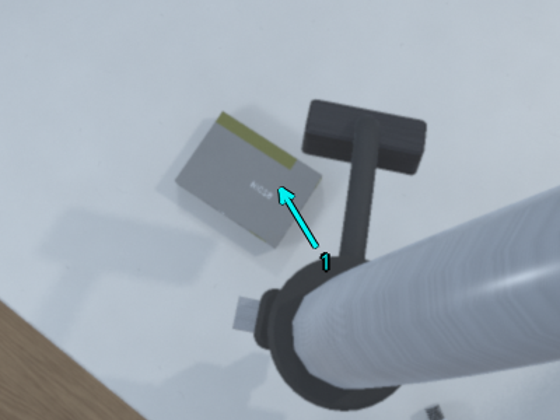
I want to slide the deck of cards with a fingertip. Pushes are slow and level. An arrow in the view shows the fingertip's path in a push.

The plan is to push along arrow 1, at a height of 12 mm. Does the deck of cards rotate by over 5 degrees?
Yes.
